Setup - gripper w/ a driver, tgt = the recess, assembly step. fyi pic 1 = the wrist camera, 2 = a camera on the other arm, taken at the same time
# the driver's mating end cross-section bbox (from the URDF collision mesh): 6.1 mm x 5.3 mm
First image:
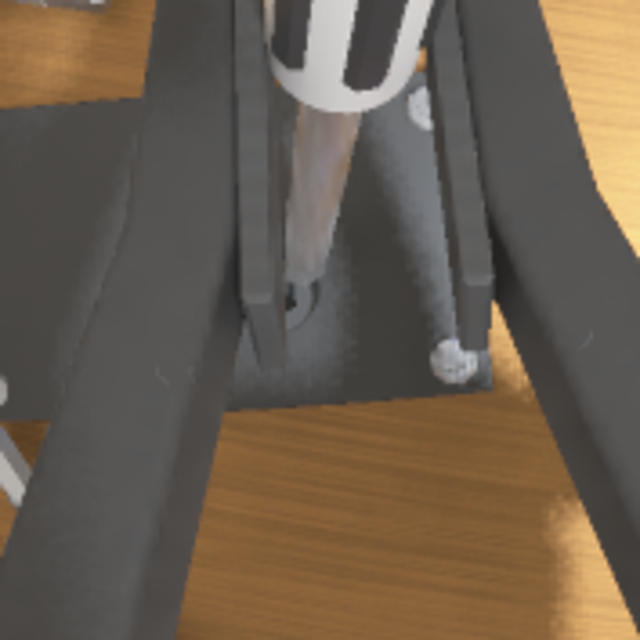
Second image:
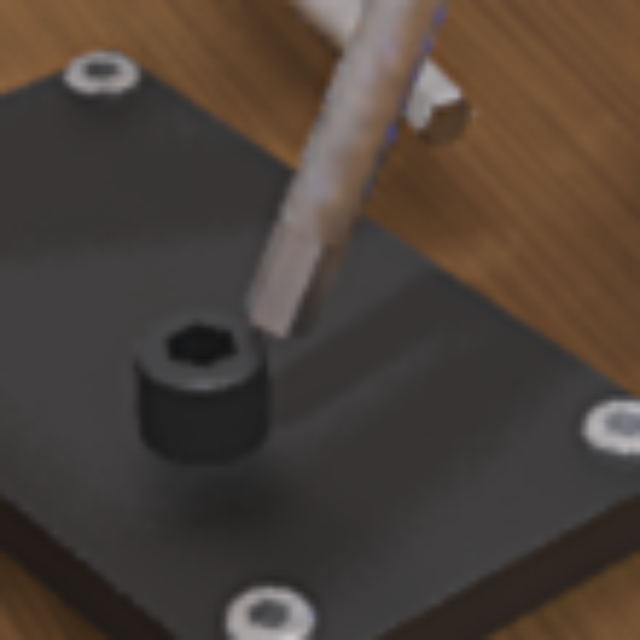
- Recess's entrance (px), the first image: (275, 296)
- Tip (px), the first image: (303, 266)
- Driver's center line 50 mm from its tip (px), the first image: (320, 163)
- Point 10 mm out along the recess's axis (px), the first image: (266, 305)
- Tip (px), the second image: (277, 320)
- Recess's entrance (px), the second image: (200, 345)
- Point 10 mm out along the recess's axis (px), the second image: (195, 244)
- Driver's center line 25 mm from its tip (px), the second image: (382, 63)
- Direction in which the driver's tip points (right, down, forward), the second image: [-0.38, 0.75, 0.54]
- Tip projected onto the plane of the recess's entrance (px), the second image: (278, 351)
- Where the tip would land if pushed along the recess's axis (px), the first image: (305, 264)
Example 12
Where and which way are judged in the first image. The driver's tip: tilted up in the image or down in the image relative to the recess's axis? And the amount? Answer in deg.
Down, 18.7 degrees
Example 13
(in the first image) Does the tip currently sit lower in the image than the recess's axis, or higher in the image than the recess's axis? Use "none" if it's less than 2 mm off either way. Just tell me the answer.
Higher
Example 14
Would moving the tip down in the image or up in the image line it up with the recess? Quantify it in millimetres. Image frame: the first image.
Down, 4.8 mm
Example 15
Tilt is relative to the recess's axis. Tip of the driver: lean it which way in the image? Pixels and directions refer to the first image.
Right
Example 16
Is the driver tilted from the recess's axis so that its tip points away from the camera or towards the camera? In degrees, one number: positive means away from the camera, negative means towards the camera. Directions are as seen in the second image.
-2.6
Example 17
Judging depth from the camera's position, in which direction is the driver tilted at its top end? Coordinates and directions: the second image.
Away from the camera's position
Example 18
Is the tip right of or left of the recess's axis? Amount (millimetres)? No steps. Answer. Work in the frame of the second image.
Right, 6.3 mm
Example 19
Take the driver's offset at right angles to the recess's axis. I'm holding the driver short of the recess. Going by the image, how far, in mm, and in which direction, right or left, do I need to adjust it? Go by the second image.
6.3 mm, left
